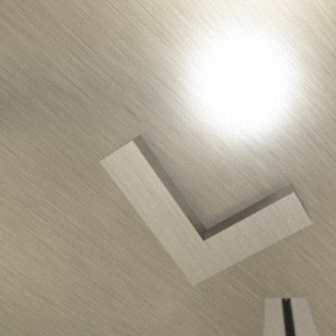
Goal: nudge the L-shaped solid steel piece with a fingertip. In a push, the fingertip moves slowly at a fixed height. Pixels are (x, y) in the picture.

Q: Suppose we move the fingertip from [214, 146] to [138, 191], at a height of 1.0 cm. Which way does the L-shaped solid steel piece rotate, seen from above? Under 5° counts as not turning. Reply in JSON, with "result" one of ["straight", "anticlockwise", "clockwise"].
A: {"result": "anticlockwise"}
